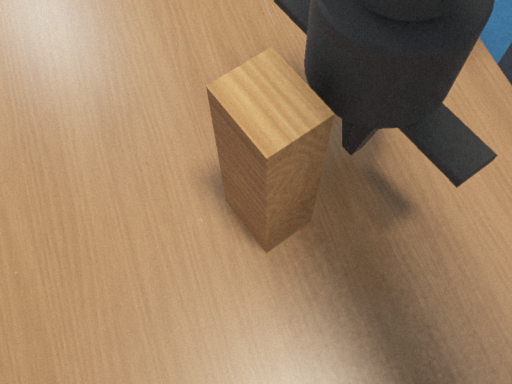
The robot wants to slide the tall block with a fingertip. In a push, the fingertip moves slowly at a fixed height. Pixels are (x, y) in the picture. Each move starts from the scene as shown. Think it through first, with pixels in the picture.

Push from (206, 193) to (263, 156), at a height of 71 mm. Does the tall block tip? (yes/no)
Center of mass: (268, 167)
The push is 71 mm up, and the edge of the base is 16 mm past the center of mass.
Tipping takes table friction over about 0.2, and most tables have more.
Answer: yes

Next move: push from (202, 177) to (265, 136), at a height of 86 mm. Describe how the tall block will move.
Center of mass: (268, 167)
The push is 86 mm up, and the edge of the base is 16 mm past the center of mass.
Tipping takes table friction over about 0.2, and most tables have more.
Answer: It starts to tip over.
